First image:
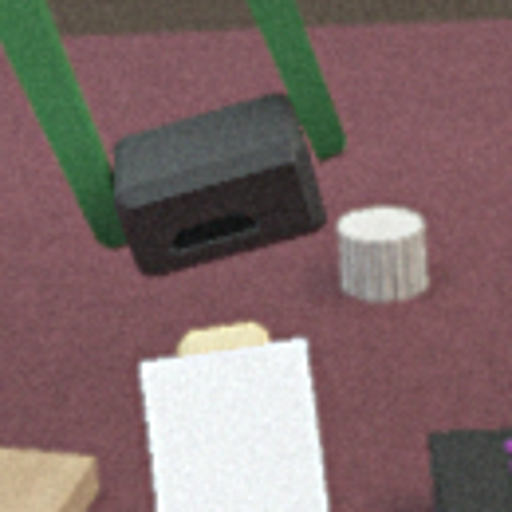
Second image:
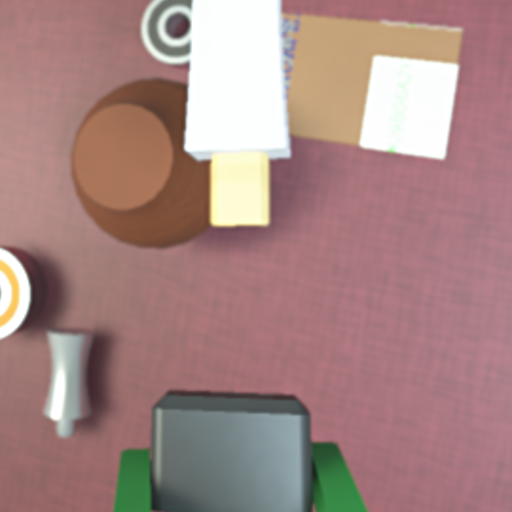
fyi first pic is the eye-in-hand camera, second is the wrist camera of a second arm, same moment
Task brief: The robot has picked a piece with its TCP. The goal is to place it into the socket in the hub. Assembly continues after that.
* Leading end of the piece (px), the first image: [222, 333]
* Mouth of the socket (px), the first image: [212, 232]
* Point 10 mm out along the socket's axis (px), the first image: [217, 270]
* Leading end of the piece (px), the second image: [239, 224]
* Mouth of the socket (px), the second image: [241, 394]
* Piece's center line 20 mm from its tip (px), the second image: [238, 114]
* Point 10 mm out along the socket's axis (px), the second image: [240, 334]
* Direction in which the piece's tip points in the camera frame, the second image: [-0.02, 0.98, -0.21]
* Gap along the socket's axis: 29.0 mm
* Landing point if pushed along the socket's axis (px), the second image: [240, 396]
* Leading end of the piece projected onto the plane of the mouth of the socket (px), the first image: [206, 212]

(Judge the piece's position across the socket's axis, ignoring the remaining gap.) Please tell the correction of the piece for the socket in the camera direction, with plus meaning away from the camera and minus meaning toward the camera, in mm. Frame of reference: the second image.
+3.0 mm

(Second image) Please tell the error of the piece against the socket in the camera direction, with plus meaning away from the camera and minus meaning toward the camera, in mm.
-3.0 mm

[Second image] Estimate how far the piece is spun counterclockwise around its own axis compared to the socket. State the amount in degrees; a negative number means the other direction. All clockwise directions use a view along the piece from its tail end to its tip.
-8
